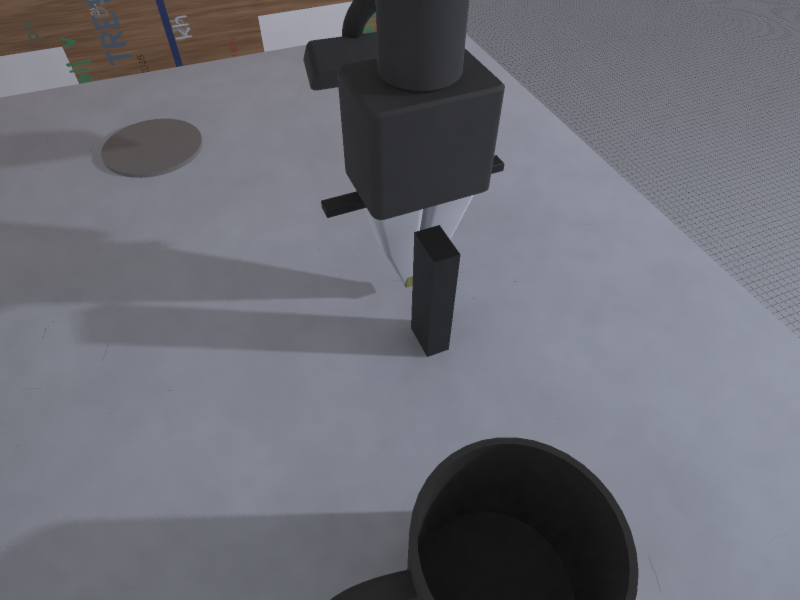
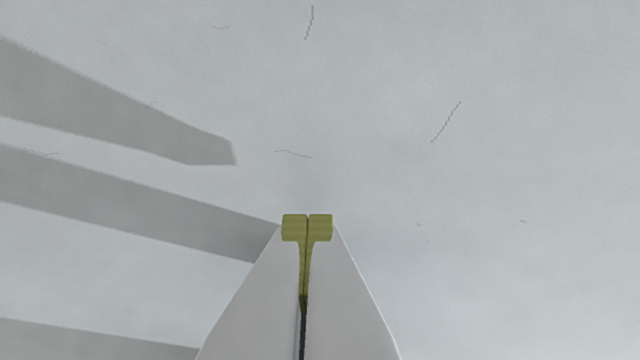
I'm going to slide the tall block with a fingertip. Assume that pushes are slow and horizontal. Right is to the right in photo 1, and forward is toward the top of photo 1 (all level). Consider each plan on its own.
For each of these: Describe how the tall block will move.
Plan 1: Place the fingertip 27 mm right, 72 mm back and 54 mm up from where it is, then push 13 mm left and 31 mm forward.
It starts to tip over.
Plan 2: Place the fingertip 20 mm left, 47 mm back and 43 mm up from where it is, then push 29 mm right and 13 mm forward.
It starts to tip over.
